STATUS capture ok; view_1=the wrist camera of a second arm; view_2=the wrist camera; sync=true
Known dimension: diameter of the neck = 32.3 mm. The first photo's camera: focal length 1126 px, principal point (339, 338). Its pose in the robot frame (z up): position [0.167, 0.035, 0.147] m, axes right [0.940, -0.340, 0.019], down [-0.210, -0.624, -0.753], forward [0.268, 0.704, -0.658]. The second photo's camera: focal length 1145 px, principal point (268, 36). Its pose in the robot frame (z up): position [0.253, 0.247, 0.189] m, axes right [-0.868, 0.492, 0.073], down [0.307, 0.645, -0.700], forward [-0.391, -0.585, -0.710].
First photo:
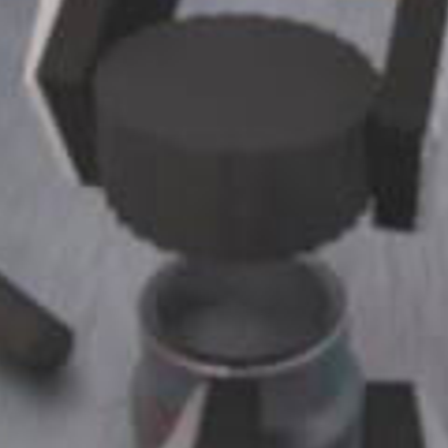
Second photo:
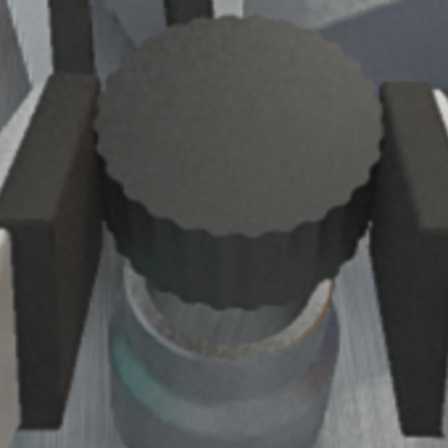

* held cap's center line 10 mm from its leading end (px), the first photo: (239, 120)
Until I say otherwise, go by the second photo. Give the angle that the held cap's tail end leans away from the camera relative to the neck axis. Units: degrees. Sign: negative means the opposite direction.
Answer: 0
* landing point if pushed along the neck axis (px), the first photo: (244, 295)
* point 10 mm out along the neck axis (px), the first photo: (240, 246)
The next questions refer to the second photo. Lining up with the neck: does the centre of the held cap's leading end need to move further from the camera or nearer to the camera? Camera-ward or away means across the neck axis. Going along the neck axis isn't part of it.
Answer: further
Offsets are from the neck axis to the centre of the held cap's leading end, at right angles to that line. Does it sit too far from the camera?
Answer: No.
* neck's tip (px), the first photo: (243, 299)
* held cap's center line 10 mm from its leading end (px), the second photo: (239, 147)
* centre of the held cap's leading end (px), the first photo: (239, 183)
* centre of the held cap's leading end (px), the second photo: (237, 193)
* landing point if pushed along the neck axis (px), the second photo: (230, 273)
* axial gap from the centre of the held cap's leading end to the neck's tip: 20 mm
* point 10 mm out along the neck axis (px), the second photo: (233, 229)
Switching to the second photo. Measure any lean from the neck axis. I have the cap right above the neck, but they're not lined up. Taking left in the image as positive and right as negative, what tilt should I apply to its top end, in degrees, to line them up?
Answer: -2°
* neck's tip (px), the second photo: (230, 267)
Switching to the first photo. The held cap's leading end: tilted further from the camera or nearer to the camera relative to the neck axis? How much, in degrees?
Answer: 0°
